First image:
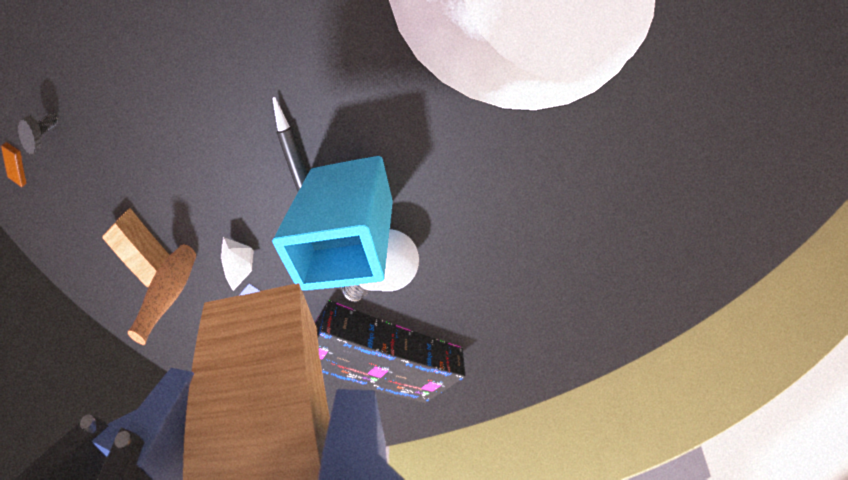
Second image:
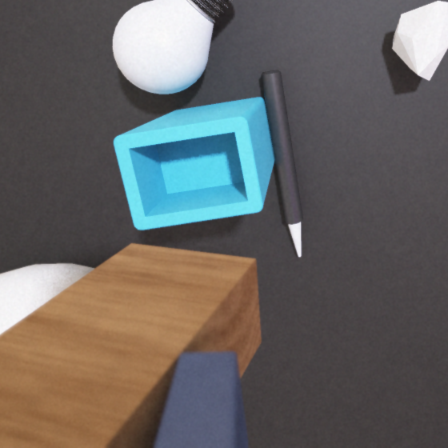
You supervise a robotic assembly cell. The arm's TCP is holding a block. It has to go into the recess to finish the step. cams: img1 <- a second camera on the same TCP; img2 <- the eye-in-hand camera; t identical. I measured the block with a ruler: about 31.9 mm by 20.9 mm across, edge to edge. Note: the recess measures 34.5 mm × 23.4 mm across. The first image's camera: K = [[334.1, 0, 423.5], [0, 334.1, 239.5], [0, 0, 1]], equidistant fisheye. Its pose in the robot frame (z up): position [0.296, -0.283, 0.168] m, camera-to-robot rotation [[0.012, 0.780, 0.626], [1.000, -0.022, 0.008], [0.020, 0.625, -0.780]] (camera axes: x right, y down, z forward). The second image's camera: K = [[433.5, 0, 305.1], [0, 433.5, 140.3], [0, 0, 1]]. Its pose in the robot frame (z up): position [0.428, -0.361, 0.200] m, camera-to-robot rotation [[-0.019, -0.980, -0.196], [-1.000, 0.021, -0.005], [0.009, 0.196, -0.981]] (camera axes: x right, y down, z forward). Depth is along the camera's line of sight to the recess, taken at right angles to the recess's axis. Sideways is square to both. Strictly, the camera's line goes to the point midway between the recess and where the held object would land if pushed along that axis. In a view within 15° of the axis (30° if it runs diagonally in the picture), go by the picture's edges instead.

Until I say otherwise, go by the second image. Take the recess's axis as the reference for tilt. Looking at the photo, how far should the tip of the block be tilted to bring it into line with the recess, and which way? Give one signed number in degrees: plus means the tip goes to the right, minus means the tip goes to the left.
-17°
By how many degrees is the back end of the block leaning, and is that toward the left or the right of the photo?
17°, toward the left.
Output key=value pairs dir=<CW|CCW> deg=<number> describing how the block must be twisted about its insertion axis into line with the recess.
dir=CCW deg=8
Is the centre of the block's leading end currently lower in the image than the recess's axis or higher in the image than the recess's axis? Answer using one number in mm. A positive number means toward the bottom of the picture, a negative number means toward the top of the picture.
16
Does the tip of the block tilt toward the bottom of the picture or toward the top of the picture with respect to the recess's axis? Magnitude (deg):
3° up
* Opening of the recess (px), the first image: (328, 261)
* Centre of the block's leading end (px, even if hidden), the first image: (261, 315)
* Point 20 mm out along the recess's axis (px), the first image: (319, 296)
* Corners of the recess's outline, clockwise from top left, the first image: (283, 245), (359, 235), (373, 276), (303, 284)
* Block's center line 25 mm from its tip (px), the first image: (260, 381)
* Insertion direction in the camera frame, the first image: [-0.02, -0.63, 0.78]
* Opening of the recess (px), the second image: (189, 175)
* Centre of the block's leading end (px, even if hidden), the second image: (196, 290)
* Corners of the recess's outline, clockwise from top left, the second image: (128, 148), (234, 131), (248, 201), (145, 217)
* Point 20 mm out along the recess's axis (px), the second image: (170, 194)
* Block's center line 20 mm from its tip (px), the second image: (142, 347)
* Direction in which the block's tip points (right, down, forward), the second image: [0.28, -0.23, 0.93]
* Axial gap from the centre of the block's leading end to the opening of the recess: 43 mm
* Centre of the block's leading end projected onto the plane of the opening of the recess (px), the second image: (227, 221)
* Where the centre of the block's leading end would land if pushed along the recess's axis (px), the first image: (295, 232)
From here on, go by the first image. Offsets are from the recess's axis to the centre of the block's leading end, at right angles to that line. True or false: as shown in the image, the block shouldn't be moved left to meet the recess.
True
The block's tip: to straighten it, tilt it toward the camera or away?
Toward, by 10°.
